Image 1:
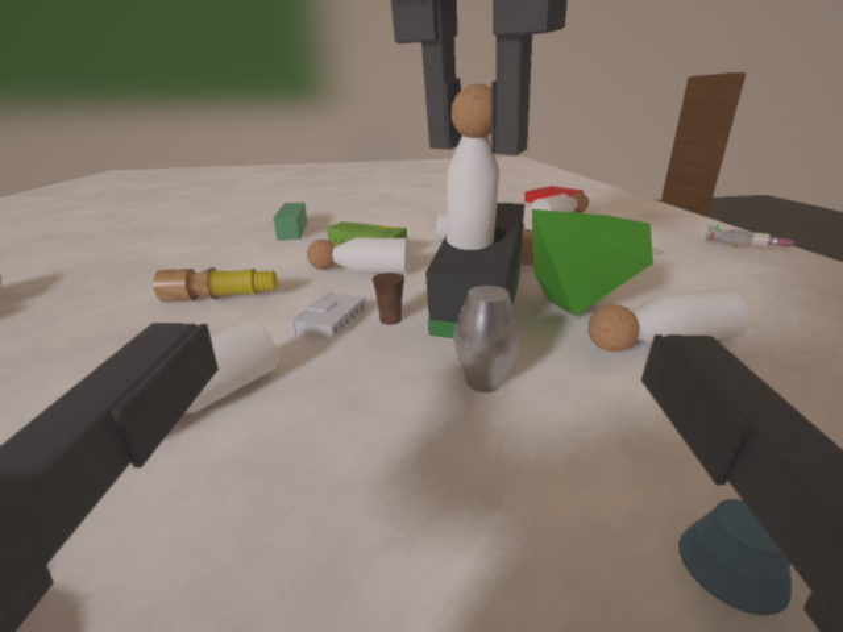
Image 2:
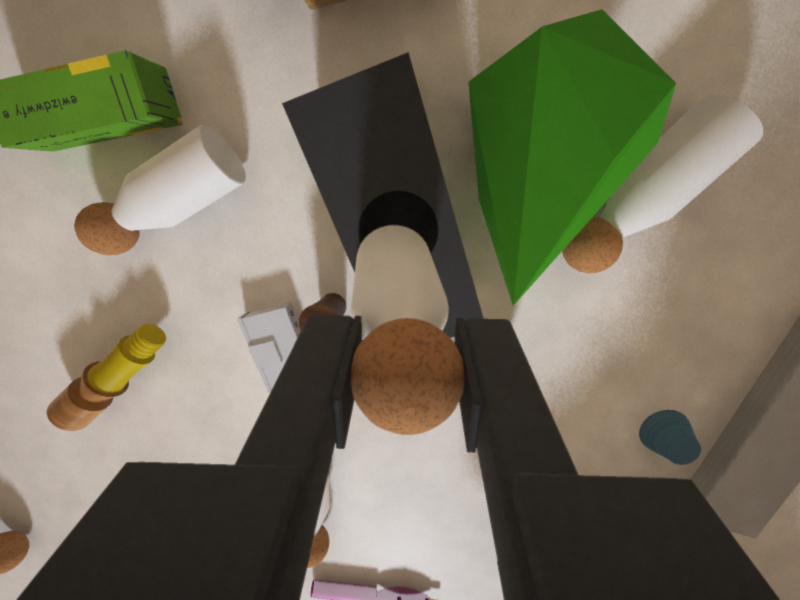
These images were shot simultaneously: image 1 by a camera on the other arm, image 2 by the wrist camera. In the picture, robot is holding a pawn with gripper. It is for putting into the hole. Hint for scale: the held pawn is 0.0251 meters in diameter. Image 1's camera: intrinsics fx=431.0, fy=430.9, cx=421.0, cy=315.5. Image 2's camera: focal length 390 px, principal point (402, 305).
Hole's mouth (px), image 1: (481, 234)
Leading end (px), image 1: (469, 239)
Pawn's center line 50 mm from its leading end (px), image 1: (475, 142)
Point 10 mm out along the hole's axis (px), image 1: (481, 216)
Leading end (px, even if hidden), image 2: (393, 261)
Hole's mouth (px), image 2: (398, 231)
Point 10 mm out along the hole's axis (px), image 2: (398, 240)
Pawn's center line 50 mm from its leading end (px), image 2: (403, 339)
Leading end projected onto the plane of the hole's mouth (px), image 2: (393, 260)
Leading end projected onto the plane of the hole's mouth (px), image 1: (469, 240)
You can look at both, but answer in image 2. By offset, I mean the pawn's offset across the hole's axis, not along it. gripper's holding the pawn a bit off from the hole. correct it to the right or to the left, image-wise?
to the right
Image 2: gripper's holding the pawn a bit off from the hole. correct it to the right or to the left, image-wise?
to the right
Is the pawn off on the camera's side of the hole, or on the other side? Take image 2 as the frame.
the other side
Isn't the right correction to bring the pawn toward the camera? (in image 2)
Yes
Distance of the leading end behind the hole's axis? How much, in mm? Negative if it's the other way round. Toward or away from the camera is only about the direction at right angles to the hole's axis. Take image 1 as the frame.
-7.9
